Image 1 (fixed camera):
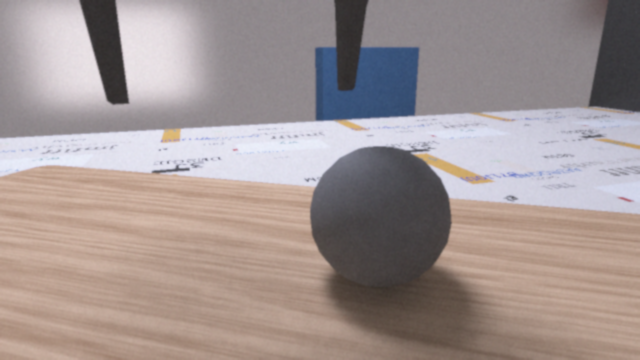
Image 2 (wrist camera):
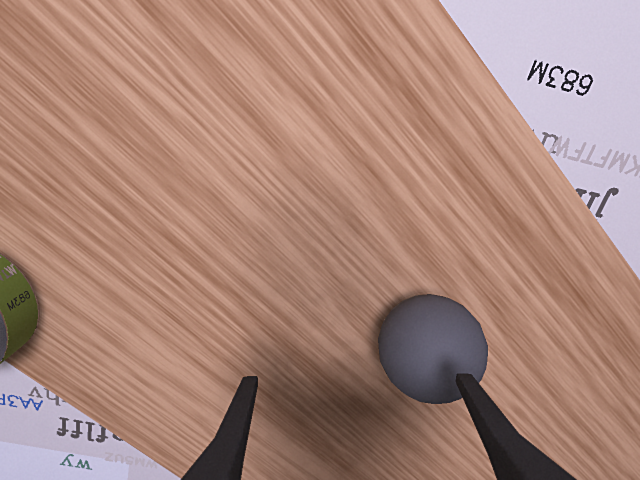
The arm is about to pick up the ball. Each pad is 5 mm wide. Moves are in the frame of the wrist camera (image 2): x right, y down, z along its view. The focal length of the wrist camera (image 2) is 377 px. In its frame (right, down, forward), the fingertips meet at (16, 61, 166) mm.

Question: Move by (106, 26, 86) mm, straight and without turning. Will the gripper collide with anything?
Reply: Yes

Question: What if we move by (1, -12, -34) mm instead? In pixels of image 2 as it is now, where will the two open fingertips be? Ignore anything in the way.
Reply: (245, 383) and (494, 379)

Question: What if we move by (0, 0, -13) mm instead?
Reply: (251, 392) and (466, 390)

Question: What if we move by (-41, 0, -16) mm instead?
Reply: (147, 395) and (366, 392)

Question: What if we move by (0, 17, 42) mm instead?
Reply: (270, 381) and (428, 379)
